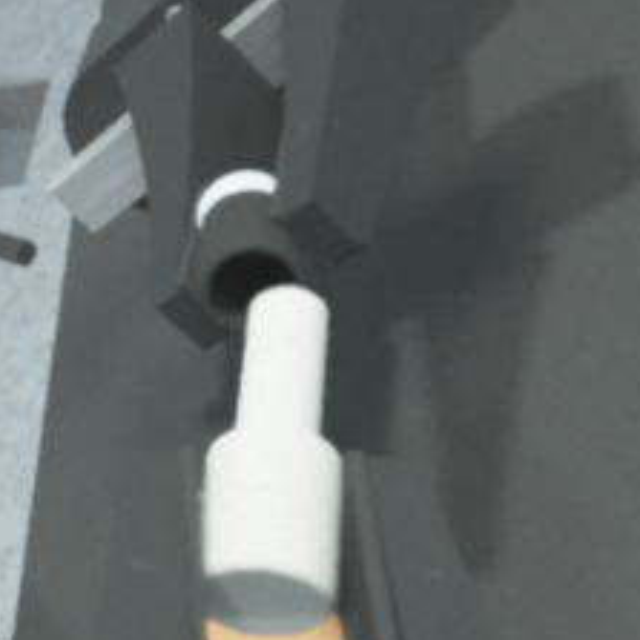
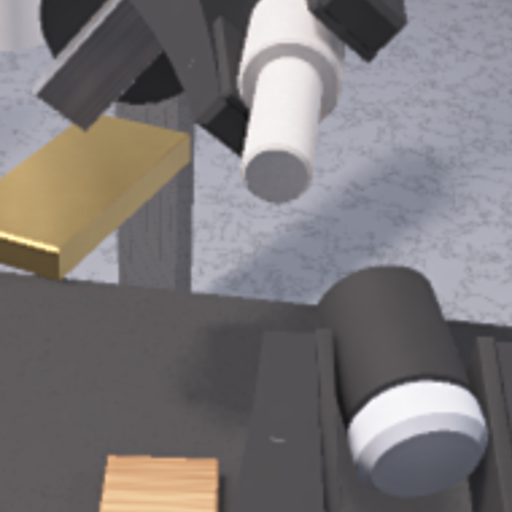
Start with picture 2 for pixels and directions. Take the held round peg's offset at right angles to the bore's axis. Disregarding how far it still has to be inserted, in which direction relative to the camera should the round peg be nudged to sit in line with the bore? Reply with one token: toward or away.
away
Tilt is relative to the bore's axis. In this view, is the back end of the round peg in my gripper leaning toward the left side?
No
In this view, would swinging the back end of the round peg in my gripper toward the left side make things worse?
No
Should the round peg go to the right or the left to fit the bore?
It should go to the right.
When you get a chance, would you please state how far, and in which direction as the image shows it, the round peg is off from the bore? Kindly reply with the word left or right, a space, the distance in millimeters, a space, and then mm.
left 6.9 mm
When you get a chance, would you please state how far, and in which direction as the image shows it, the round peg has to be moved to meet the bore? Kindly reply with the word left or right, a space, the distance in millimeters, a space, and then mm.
right 6.9 mm
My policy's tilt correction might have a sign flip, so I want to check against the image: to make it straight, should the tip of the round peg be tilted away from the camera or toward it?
The tip should be tilted away from the camera.
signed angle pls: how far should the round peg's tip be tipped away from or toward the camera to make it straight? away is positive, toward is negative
+11°
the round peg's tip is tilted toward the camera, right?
yes
